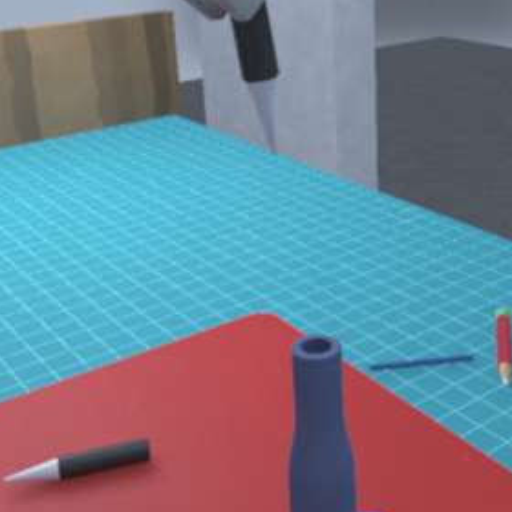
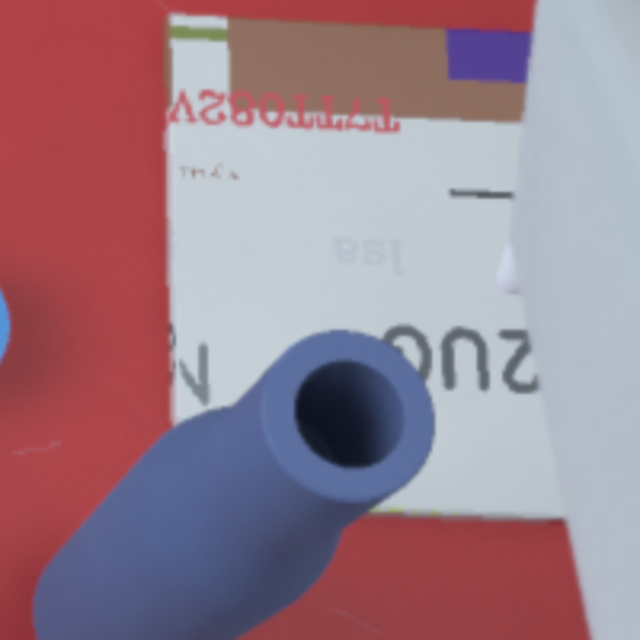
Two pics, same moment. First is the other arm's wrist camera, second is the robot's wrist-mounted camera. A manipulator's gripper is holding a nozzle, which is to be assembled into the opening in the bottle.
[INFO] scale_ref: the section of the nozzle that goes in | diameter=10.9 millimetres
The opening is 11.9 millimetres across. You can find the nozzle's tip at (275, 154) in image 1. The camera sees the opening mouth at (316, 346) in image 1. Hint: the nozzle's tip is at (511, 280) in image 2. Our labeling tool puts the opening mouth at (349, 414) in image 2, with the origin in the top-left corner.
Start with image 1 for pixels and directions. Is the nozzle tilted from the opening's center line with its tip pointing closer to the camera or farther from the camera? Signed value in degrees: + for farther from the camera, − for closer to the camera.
-2

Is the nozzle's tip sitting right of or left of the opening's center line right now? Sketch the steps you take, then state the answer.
Tip at (275, 154), opening at (316, 346)
Gap along the axis ≈ 74.3 mm
Pushed straight in, it lands at (286, 344)
Its miss has a component of 29.8 px left
Scale that way ≈ 2.69 px/mm
Offset = 29.8 / 2.69 = 11.1 mm
Answer: left

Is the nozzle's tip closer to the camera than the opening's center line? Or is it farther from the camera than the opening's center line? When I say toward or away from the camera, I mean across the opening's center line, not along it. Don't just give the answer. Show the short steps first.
Image 1: tip at (275, 154), opening at (316, 346)
Image 2: tip at (511, 280), opening at (349, 414)
Let g be the gap along the axis, d the offset away from image 1's camera, and s the offset to the right in image 1
s ≈ -11.1 mm
In image 1 it looks 66.1 mm out along the axis: 0.87 g + 0.49 d + 0.01 s = 66.1
In image 2 it looks 0.3 mm across the axis (down is positive): -0.96 d - 0.29 s = 0.3
Solving: g = 74.4 mm, d = 3.0 mm
Answer: farther

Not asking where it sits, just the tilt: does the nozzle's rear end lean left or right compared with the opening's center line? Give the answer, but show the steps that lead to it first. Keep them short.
Tip at (275, 154)
30 mm back along its center line: (259, 70)
If it were straight, that would be at (271, 70)
The difference has a component of 11.5 px left
At about 2.97 px/mm, that's 11.5 / 2.97 = 3.9 mm
Its rear end leans asin(3.9 / 30) = 7° that way, so its tip points right
Answer: left

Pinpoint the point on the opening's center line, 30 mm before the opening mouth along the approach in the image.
(313, 272)

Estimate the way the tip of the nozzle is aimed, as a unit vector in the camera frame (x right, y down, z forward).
[0.15, 0.95, 0.29]

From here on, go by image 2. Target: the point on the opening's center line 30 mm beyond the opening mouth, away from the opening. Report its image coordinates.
(435, 339)

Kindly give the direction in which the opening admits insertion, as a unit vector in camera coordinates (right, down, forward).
[-0.05, 0.33, 0.94]

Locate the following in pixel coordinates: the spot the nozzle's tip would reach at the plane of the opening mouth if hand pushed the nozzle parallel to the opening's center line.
(273, 483)

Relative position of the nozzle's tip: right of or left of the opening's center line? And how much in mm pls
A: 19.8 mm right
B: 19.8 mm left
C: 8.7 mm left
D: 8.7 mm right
C
